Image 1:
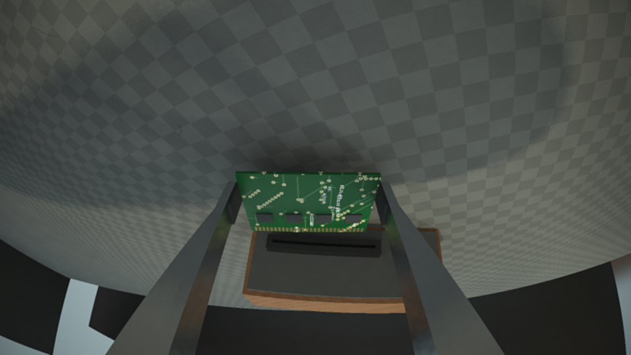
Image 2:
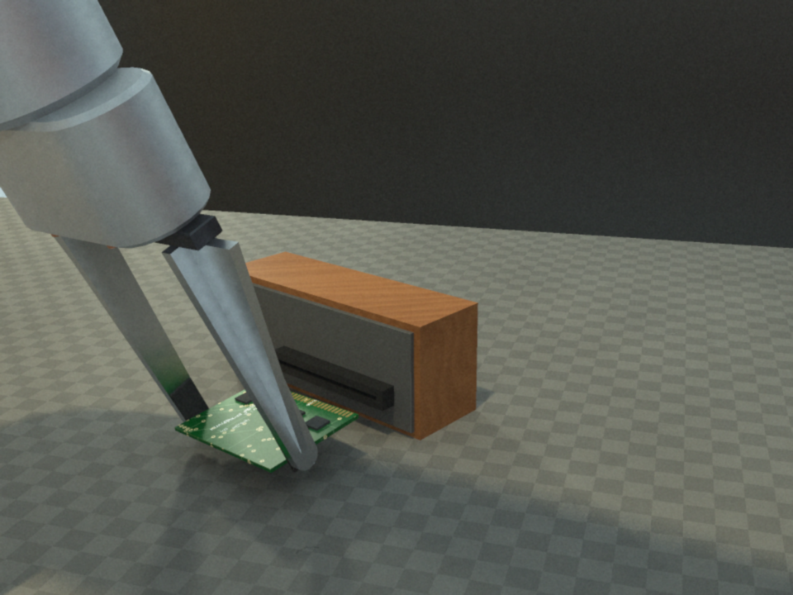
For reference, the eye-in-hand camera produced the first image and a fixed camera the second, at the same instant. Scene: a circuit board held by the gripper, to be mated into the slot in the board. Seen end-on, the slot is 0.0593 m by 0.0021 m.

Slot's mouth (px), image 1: (323, 244)
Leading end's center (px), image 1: (308, 230)
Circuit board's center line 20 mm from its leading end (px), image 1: (308, 208)
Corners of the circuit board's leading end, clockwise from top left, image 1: (253, 228), (363, 229), (363, 231), (253, 230)
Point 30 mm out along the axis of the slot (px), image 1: (325, 220)
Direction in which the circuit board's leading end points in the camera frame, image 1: [-0.02, 0.67, 0.75]
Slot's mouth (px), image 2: (324, 379)
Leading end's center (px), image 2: (307, 398)
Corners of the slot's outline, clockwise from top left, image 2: (278, 359), (375, 396), (375, 401), (278, 363)
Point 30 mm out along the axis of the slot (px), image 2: (269, 403)
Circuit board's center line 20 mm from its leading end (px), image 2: (268, 420)
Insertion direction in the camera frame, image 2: [0.67, -0.25, 0.70]
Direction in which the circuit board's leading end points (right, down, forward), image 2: [0.67, -0.35, 0.65]
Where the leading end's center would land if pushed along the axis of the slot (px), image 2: (338, 384)
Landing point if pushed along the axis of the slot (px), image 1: (309, 243)
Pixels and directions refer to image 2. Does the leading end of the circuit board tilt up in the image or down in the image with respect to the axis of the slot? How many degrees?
5° up
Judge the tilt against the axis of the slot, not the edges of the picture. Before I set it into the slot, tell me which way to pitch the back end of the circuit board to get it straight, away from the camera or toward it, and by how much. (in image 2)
Toward the camera by 4°
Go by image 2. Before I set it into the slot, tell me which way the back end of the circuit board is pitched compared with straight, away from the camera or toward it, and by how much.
Away from the camera by 4°
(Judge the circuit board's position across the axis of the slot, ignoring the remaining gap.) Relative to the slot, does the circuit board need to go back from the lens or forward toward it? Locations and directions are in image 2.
Back from the lens, 7.2 mm.
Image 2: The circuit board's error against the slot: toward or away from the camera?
Toward
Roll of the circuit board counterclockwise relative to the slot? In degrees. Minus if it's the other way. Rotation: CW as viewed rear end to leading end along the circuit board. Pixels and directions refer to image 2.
4
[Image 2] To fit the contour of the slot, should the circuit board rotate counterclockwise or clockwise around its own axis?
Clockwise
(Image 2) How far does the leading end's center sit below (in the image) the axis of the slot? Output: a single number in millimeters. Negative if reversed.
4.3
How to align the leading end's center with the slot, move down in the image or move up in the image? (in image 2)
Up
